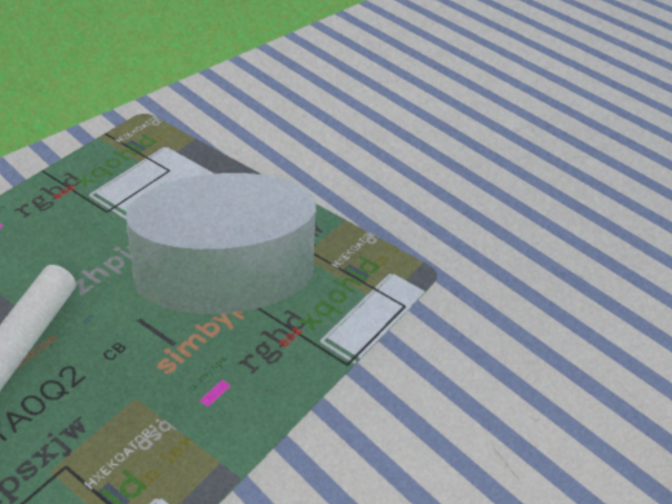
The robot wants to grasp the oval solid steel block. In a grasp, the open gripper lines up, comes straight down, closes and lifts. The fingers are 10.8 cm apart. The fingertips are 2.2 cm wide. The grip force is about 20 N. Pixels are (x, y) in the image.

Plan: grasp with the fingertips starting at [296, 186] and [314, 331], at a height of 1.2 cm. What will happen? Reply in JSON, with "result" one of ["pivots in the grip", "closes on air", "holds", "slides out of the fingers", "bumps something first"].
{"result": "slides out of the fingers"}
